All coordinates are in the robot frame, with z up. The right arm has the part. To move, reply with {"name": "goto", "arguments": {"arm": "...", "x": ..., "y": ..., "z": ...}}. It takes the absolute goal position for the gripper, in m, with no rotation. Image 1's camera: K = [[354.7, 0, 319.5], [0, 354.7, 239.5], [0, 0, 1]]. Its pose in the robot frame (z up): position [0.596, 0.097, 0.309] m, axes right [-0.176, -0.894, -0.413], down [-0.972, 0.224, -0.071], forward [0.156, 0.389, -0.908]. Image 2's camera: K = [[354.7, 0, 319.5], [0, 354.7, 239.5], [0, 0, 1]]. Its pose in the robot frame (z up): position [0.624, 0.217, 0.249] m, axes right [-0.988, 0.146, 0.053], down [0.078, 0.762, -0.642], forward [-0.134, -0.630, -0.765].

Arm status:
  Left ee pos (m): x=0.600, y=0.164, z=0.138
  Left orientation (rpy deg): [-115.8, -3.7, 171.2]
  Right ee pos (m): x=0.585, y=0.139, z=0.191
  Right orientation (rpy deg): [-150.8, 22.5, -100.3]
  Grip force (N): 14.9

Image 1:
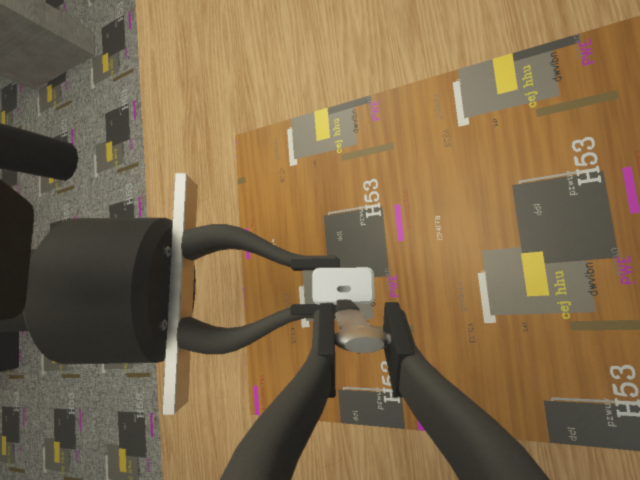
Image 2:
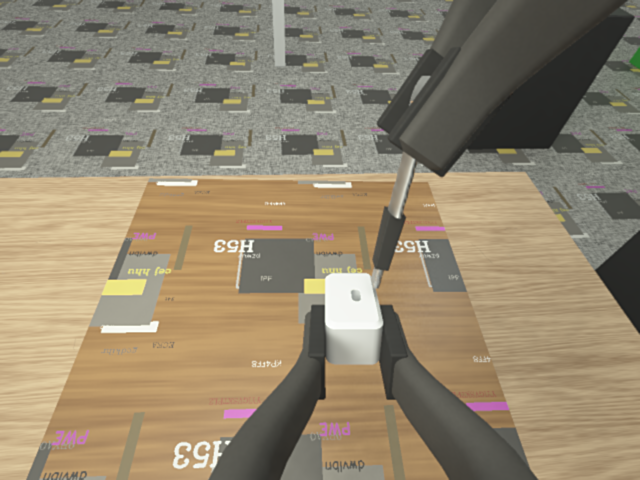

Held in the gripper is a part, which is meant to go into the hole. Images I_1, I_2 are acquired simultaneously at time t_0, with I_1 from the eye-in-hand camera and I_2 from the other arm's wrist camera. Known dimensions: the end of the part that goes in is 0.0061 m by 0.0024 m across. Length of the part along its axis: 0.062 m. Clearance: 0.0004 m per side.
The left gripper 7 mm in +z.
{"name": "goto", "arguments": {"arm": "left", "x": 0.600, "y": 0.164, "z": 0.145}}
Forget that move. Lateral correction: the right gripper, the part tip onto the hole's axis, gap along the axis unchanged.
{"name": "goto", "arguments": {"arm": "right", "x": 0.591, "y": 0.137, "z": 0.190}}
